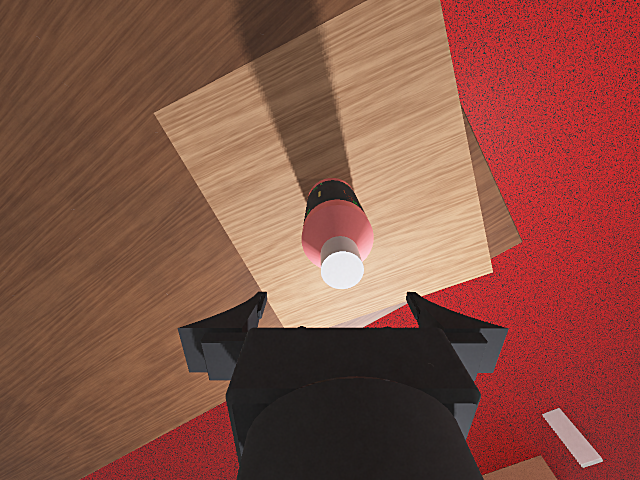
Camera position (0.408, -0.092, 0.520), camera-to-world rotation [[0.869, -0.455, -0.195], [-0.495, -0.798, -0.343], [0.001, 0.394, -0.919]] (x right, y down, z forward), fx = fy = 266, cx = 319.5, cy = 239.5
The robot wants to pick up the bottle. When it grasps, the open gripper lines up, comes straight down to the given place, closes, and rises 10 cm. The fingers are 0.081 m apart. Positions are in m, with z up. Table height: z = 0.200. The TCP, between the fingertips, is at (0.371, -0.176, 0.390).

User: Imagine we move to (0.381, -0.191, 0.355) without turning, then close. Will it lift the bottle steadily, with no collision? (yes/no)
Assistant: no
